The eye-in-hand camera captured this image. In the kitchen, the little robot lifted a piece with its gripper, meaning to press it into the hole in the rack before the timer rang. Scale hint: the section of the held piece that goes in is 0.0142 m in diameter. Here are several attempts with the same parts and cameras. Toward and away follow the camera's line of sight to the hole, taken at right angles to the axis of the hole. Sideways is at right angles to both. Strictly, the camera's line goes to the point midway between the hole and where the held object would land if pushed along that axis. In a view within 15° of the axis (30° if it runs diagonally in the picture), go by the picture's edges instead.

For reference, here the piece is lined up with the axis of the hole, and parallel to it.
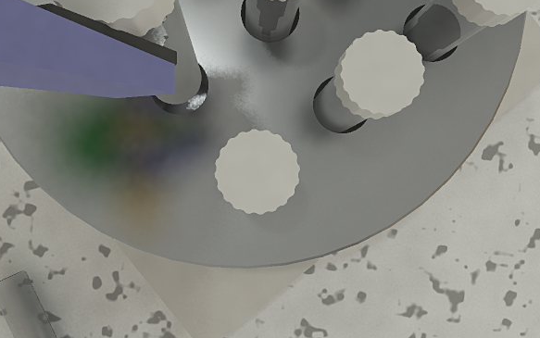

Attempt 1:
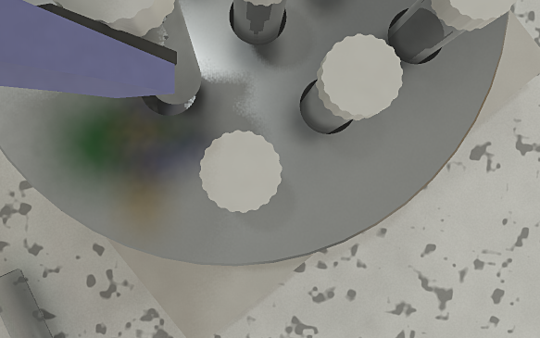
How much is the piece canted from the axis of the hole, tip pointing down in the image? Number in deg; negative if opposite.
0
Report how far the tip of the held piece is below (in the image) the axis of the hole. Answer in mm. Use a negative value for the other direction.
0.2
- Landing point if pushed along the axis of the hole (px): [180, 87]

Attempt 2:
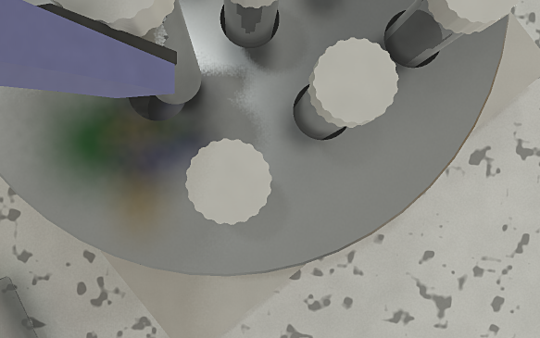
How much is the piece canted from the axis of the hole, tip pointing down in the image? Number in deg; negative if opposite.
0
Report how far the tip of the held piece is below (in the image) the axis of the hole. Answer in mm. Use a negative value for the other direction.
-2.0
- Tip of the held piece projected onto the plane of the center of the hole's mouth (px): [178, 84]

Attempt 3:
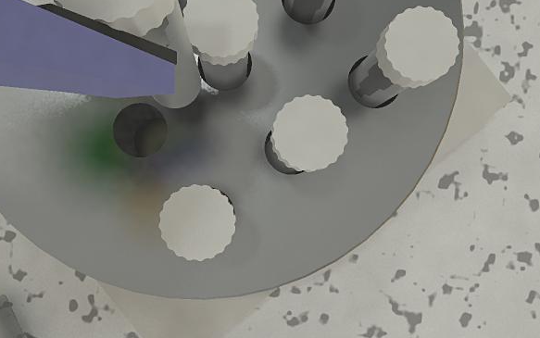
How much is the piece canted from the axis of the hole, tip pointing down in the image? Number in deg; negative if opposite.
1
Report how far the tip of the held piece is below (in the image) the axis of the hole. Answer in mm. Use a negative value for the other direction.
-10.4
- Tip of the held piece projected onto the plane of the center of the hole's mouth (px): [183, 97]

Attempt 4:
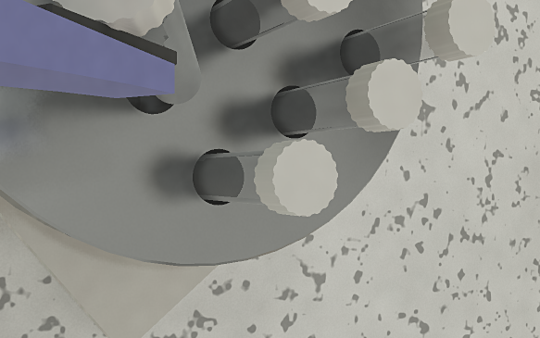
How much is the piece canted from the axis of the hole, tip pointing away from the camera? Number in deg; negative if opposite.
23
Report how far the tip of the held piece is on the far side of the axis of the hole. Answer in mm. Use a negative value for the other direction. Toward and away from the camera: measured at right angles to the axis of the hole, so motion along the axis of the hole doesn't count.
3.0
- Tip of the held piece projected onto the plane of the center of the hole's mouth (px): [162, 83]

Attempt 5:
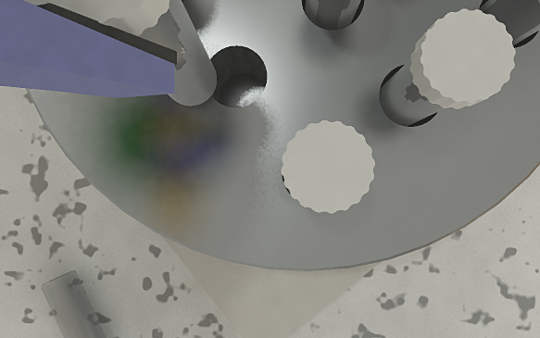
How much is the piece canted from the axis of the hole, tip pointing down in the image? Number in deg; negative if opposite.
0
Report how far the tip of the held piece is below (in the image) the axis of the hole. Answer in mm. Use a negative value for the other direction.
1.1
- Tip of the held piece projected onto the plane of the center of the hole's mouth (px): [191, 81]

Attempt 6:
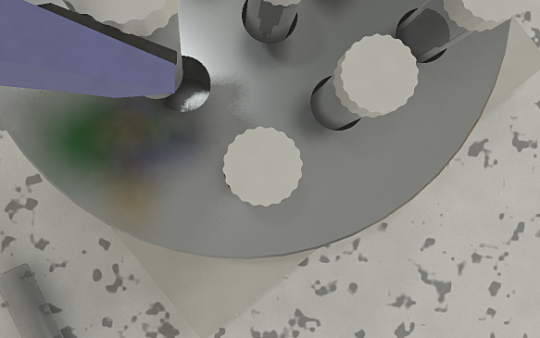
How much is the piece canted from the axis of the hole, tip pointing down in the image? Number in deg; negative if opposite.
-1
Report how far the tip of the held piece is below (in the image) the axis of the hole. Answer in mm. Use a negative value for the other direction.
0.2
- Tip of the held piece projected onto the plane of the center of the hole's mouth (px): [163, 84]

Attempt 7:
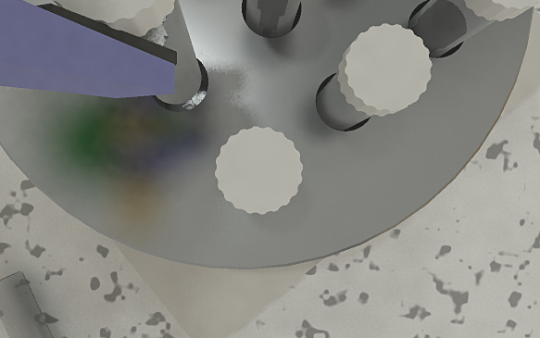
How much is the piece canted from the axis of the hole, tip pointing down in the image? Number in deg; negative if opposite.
0
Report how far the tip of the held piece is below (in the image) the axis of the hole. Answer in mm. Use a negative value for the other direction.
0.2
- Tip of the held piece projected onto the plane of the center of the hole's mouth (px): [177, 82]
